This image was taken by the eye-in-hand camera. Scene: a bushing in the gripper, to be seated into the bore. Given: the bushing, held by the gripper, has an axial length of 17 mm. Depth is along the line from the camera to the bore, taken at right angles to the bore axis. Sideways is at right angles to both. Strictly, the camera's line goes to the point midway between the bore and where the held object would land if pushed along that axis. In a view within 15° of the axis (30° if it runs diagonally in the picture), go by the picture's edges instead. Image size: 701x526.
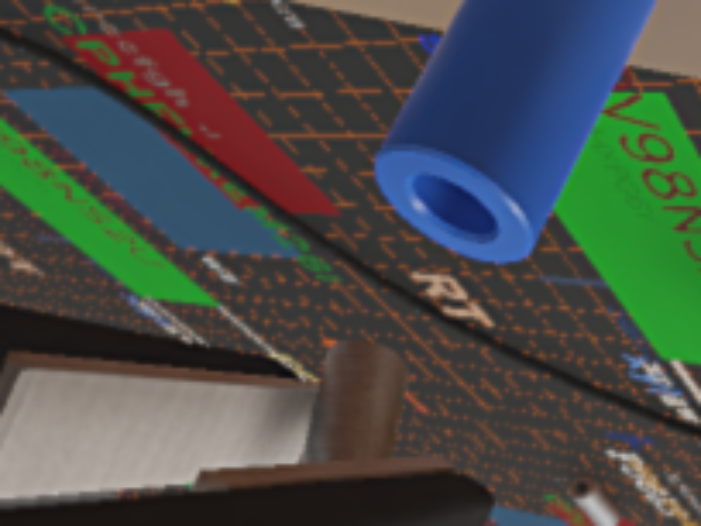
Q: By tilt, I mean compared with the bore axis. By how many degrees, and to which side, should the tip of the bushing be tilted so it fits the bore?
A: 12.3° to the right

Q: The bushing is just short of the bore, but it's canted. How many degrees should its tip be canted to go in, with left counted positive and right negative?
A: -12.3°

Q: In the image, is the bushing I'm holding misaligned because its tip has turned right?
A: No

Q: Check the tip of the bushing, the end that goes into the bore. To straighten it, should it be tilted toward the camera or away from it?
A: Toward the camera
